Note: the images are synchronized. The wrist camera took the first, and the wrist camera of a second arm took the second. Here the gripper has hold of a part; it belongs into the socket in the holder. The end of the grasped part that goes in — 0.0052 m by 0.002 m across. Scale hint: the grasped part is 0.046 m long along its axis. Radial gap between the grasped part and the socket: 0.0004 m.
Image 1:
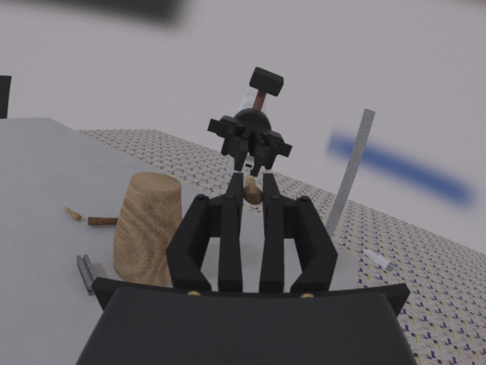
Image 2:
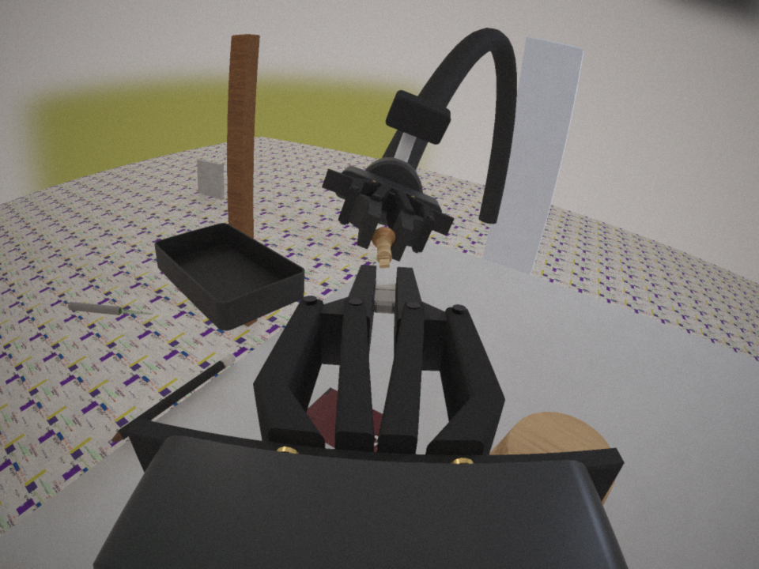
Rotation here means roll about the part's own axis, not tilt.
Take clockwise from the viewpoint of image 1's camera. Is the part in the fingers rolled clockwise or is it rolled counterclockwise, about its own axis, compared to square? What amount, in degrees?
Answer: clockwise, 26°

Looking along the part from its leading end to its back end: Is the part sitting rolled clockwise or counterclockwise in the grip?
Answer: counterclockwise

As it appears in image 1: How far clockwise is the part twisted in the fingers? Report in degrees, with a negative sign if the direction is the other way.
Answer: 26

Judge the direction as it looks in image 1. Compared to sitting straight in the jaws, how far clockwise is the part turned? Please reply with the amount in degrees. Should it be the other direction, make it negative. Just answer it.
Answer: 26
